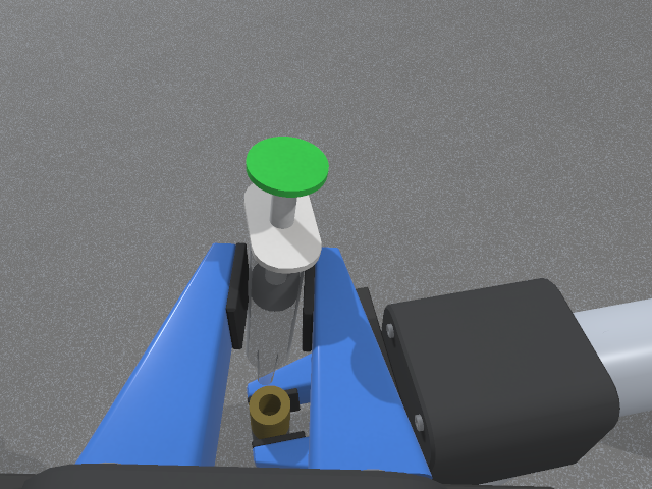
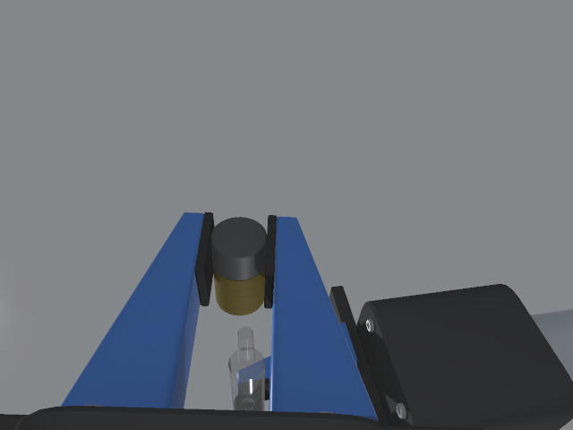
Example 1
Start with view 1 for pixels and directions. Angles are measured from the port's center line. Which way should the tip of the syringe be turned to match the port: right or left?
Right

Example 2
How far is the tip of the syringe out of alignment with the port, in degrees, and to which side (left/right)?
4 degrees, left

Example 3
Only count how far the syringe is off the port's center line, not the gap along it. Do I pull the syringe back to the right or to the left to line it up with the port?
right

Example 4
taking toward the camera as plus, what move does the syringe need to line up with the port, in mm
-1.2 mm

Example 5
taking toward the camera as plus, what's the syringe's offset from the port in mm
+1.2 mm

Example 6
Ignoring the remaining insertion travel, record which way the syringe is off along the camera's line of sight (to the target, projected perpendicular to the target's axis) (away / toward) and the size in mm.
Toward, 1.2 mm
